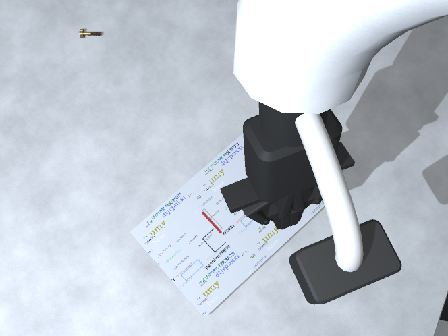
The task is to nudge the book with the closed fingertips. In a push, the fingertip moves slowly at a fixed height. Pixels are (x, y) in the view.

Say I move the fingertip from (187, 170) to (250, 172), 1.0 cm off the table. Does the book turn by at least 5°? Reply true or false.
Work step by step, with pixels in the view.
In the view, it goes mostly right.
The center of mass is at (227, 219).
The push's line passes above the center of mass.
Pushing right, above the center of mass, turns it clockwise.
Answer: true
